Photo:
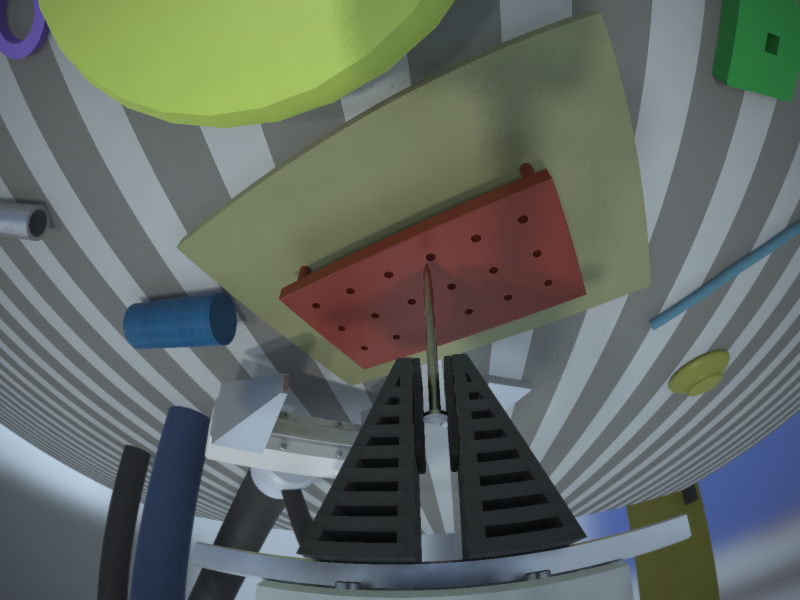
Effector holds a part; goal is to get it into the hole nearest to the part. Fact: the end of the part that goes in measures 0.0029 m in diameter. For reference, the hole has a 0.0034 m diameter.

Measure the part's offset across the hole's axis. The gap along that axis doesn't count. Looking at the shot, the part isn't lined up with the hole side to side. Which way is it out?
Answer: Left
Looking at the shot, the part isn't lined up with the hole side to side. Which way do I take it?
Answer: Right
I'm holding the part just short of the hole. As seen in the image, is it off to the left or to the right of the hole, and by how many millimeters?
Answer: To the left, 1.6 mm
